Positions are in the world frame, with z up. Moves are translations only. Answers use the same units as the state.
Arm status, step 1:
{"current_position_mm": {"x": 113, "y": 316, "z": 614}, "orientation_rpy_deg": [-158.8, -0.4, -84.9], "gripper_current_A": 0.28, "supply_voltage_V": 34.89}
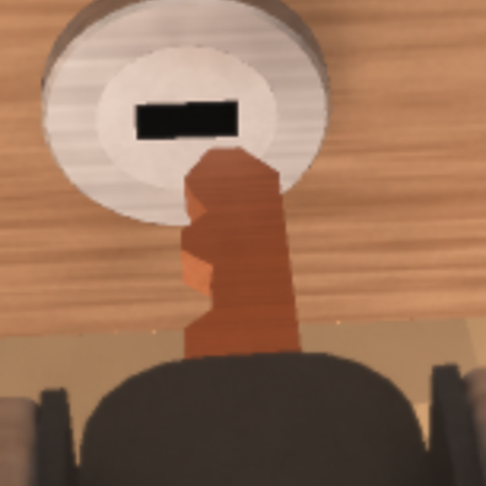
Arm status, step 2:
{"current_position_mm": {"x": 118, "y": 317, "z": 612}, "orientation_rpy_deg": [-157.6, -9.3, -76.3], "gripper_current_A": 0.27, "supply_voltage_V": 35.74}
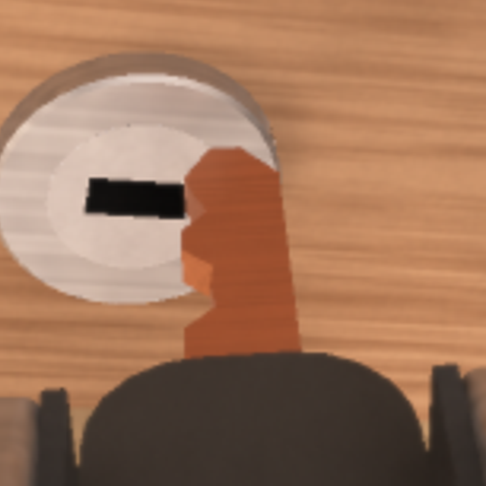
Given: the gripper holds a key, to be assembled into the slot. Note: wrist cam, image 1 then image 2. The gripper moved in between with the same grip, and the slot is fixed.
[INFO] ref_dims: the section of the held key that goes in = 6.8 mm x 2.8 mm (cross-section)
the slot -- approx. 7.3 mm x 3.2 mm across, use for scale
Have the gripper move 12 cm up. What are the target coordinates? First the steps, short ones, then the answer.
Now at {"x": 118, "y": 317, "z": 612}
Move by {"x": 0, "y": 0, "z": 120}
x: 118 + 0 = 118
y: 317 + 0 = 317
z: 612 + 120 = 732
Answer: {"x": 118, "y": 317, "z": 732}
